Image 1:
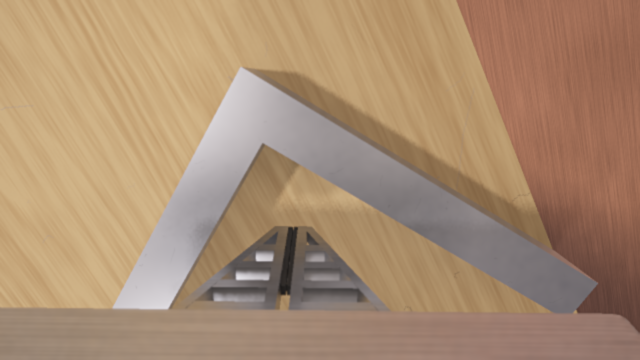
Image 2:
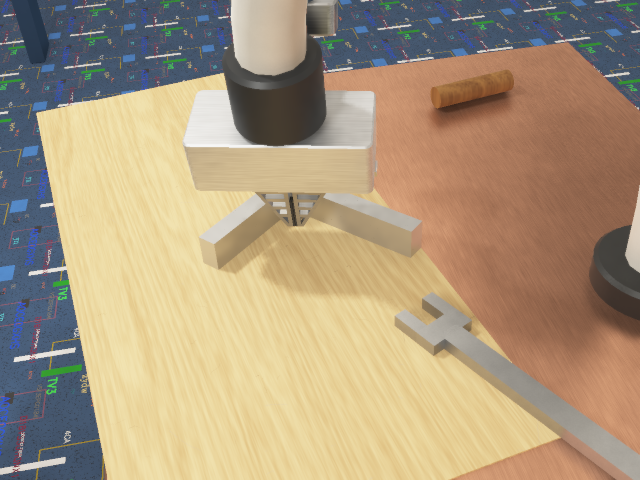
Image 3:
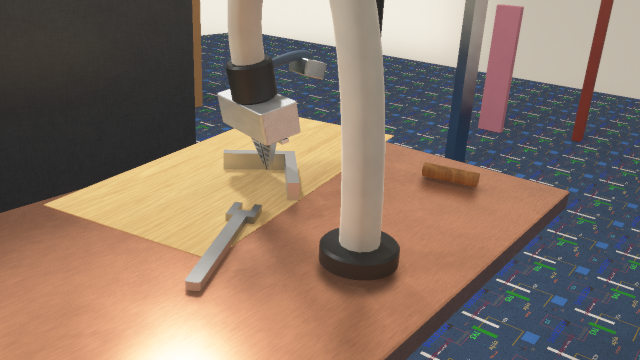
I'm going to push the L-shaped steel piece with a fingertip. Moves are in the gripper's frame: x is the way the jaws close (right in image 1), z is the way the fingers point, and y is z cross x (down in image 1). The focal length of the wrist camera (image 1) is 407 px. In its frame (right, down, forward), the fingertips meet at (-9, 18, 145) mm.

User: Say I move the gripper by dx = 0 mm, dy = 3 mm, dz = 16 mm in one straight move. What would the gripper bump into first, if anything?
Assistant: The table
